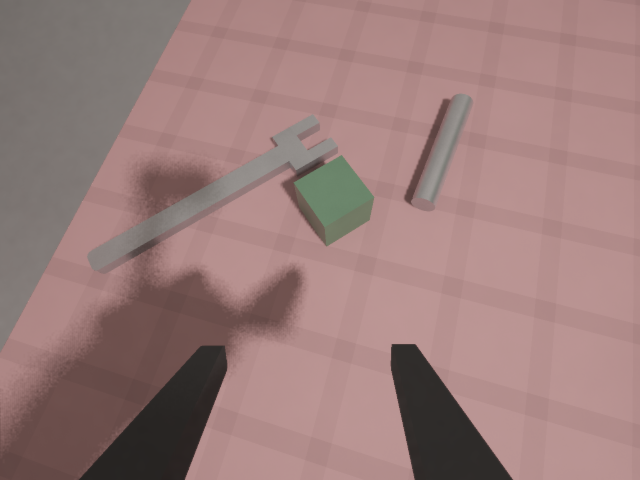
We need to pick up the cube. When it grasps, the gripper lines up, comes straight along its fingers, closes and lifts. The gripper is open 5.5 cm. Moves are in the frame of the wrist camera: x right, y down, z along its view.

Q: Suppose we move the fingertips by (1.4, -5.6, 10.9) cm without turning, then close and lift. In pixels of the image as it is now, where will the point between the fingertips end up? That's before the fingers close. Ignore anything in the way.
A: (335, 212)

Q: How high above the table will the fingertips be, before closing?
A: 3.7 cm

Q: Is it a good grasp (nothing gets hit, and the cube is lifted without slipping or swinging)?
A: No
